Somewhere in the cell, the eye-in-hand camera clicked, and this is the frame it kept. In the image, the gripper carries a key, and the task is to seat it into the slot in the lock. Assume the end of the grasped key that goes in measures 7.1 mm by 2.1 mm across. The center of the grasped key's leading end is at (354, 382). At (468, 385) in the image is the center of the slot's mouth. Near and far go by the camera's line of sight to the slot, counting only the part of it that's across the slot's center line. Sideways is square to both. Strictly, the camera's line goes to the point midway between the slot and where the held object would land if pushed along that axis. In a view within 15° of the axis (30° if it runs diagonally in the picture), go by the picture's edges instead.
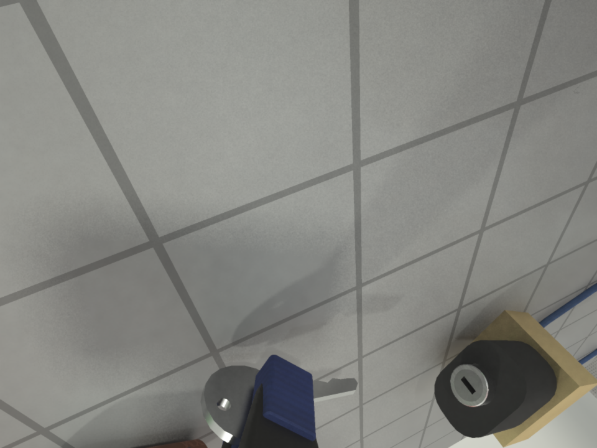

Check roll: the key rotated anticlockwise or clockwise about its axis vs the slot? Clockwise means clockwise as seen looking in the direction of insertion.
anticlockwise

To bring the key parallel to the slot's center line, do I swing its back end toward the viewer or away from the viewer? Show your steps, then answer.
Tip at (354, 382)
50 mm back along its center line: (229, 406)
If it were straight, that would be at (235, 392)
The difference has a component of 7.1 px away from the viewer
At about 1.92 px/mm, that's 7.1 / 1.92 = 3.7 mm
Its back end leans asin(3.7 / 50) = 4° that way, so its tip points toward the viewer
Answer: toward

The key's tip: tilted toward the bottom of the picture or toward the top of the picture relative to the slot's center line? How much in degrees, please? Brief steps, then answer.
Tip at (354, 382)
50 mm back along its center line: (229, 406)
If it were straight, that would be at (235, 392)
The difference has a component of 13.3 px toward the bottom of the picture
At about 3.83 px/mm, that's 13.3 / 3.83 = 3.5 mm
Its back end leans asin(3.5 / 50) = 4° that way, so its tip points toward the top of the picture
Answer: 4° up

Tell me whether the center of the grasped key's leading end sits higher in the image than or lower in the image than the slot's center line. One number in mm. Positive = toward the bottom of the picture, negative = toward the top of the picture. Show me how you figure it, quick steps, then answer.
Tip at (354, 382), slot at (468, 385)
Gap along the axis ≈ 62.8 mm
Pushed straight in, it lands at (448, 374)
Its miss has a component of 12.6 px toward the top of the picture
Scale that way ≈ 2.47 px/mm
Offset = 12.6 / 2.47 = 5.1 mm
Answer: -5.1

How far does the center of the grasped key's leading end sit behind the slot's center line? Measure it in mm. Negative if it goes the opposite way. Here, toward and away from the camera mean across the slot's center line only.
8.3

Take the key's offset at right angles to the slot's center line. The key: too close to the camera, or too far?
Too far
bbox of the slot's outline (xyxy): [460, 376, 476, 394]
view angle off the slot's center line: 29°
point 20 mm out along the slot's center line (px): (443, 388)
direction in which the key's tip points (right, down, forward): [0.79, 0.09, 0.60]
